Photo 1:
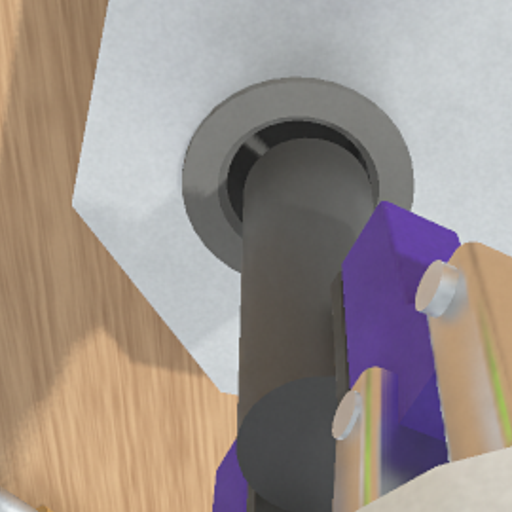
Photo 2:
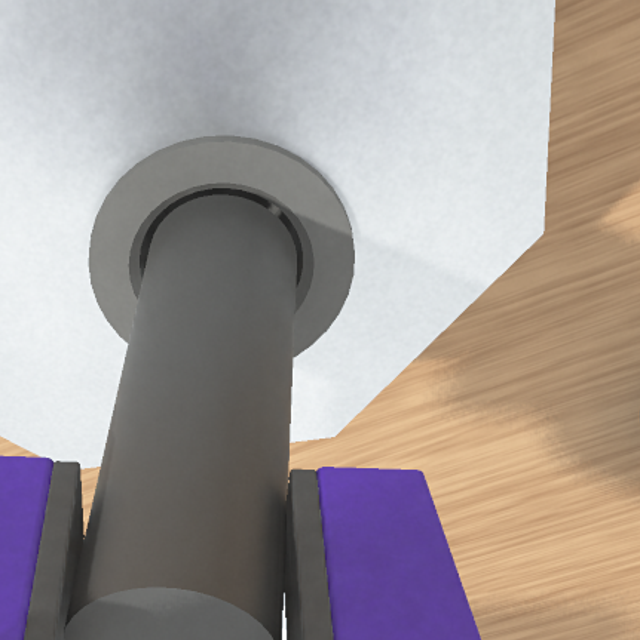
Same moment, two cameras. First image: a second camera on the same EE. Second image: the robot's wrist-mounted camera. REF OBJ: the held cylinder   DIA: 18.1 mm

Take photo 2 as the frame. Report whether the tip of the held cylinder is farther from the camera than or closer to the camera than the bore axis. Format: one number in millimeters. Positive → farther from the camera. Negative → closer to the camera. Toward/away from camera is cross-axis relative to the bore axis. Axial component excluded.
-1
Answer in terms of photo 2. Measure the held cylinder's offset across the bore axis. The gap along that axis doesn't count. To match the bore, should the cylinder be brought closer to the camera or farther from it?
Farther
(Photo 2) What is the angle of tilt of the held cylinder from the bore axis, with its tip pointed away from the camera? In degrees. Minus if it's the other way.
-1.4
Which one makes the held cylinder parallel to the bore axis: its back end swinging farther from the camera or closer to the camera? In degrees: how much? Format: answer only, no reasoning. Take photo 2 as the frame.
1.4 degrees closer
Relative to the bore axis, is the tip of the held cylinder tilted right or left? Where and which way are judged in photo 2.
right
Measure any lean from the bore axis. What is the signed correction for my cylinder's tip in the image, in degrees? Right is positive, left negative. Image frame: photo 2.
-4.2°
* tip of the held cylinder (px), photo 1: [307, 198]
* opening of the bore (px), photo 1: [298, 190]
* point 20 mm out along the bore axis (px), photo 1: [301, 266]
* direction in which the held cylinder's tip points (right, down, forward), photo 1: [-0.09, -0.56, 0.82]
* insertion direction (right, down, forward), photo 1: [-0.07, -0.63, 0.78]
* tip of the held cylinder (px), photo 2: [222, 262]
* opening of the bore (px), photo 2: [221, 269]
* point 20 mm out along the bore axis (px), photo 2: [221, 364]
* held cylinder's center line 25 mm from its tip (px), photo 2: [205, 390]
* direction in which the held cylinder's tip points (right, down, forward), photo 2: [0.10, -0.70, 0.70]
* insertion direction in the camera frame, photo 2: [0.03, -0.69, 0.73]
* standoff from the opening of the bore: 1 mm
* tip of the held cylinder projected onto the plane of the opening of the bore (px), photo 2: [222, 259]
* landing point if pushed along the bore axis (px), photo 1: [307, 195]
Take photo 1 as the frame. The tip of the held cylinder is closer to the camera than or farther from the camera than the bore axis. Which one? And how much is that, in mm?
1 mm farther
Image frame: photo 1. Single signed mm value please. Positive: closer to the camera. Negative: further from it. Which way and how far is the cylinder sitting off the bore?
-1
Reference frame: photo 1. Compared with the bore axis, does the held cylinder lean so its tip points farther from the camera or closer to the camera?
farther
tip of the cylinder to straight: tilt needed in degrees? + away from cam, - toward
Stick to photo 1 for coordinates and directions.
-4.4°
